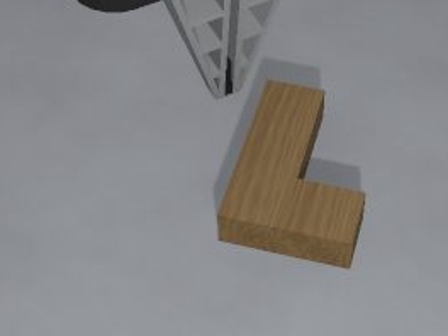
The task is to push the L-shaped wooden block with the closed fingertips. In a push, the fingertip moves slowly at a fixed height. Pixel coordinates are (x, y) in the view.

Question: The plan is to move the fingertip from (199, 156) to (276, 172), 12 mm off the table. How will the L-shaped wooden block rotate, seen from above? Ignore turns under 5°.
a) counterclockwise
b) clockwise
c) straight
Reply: c
